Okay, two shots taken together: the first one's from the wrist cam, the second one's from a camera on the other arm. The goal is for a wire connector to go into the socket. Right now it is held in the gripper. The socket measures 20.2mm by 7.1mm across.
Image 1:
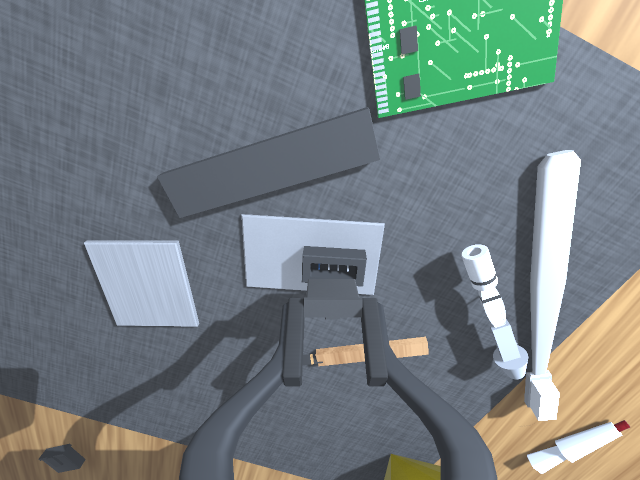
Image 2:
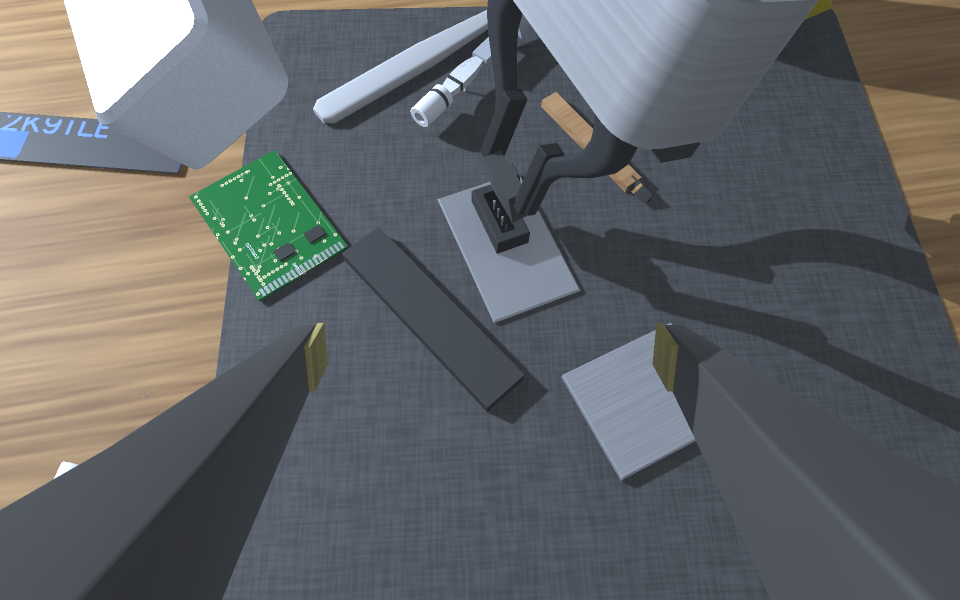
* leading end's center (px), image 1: [331, 285]
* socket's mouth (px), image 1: [333, 271]
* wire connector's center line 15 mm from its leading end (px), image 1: [332, 303]
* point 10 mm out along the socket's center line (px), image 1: [333, 284]
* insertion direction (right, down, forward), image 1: [0.04, -0.47, 0.88]
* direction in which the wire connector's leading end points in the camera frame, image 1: [-0.01, -0.33, 0.94]
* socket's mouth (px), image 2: [500, 210]
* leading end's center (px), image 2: [509, 201]
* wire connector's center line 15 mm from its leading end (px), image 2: [505, 179]
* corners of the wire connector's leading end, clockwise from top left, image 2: [490, 186], [505, 179], [528, 215], [512, 223]
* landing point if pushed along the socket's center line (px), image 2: [508, 209]
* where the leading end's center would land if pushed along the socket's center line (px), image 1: [331, 277]
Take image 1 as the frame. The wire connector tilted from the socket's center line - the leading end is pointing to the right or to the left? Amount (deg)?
left, 3°
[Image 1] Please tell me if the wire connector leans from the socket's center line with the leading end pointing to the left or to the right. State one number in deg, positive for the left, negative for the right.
3
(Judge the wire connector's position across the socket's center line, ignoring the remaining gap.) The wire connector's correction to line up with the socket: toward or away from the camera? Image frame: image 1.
Toward
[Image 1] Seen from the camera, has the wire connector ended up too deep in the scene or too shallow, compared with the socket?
Too deep
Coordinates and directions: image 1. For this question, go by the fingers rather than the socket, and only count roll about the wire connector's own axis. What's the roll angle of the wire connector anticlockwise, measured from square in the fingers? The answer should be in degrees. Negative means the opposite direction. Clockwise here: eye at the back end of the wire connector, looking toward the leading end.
0
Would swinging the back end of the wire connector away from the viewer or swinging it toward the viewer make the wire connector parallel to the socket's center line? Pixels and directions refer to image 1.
away
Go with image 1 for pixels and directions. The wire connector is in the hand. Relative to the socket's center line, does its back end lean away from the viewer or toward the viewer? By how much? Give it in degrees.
toward, 9°
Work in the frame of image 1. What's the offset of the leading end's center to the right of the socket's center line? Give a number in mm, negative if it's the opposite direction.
-0.8
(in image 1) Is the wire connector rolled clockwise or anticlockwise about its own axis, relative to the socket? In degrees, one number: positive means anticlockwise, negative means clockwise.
3
